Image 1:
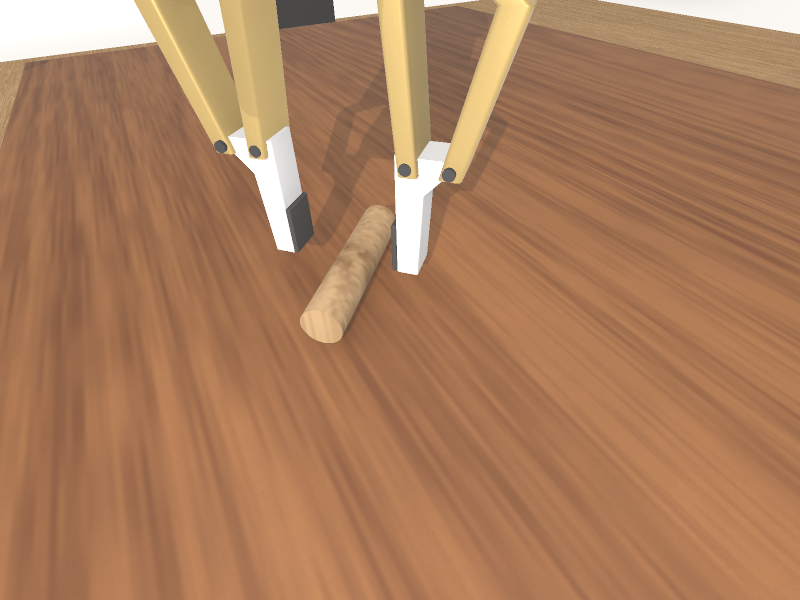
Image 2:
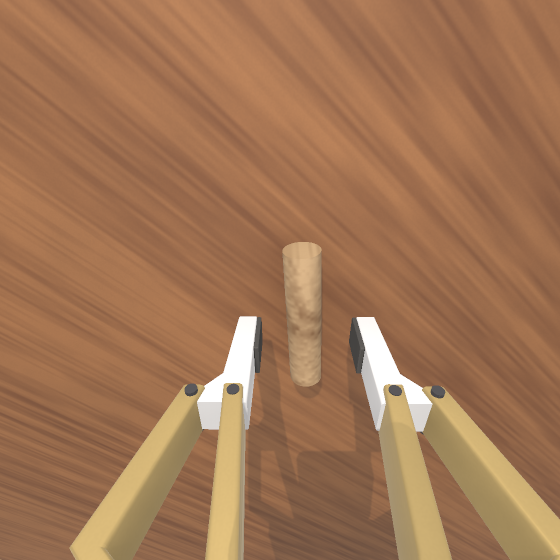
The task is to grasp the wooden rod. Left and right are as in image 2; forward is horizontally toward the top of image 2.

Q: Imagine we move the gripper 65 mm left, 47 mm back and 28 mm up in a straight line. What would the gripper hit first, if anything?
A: Nothing
